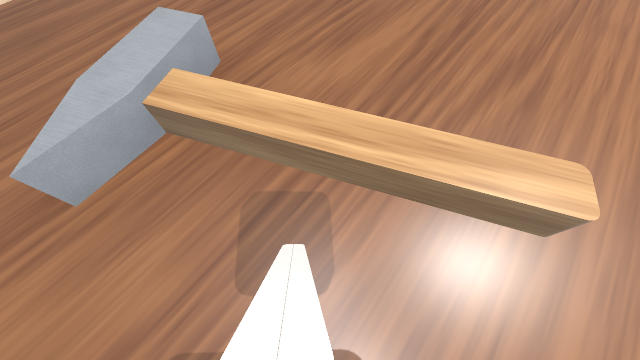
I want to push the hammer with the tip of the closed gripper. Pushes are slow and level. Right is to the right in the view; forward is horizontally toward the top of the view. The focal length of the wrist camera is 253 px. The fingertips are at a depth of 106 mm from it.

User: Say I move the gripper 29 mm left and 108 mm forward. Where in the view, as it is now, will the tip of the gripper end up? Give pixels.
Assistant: [256, 72]

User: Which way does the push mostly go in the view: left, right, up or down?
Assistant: up

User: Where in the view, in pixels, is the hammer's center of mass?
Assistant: [165, 90]

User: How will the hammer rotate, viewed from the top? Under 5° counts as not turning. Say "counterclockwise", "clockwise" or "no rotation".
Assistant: counterclockwise
